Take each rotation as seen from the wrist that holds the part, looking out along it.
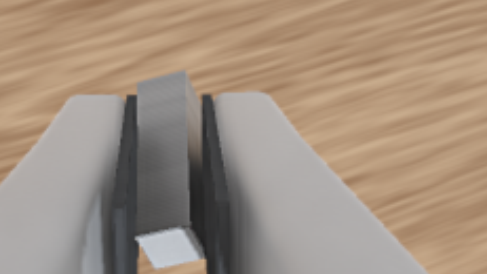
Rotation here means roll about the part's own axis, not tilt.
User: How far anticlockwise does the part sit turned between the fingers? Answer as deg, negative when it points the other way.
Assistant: 19
